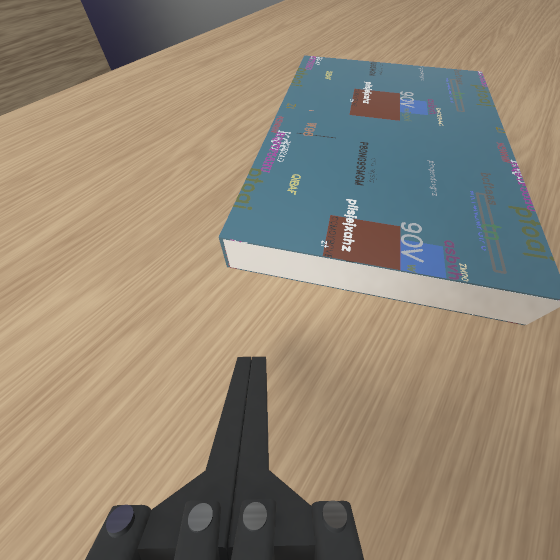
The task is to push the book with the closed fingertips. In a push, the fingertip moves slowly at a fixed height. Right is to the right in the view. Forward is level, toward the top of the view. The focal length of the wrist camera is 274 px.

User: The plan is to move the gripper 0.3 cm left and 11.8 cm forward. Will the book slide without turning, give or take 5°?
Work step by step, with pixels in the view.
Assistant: The push goes from (252, 368) to (258, 170).
In the view, it goes mostly up.
The center of mass is at (380, 149). Projected to the push's height, it's at (382, 144).
The push's line passes left of the center of mass.
Pushing up, left of the center of mass, turns it clockwise.
Answer: No.
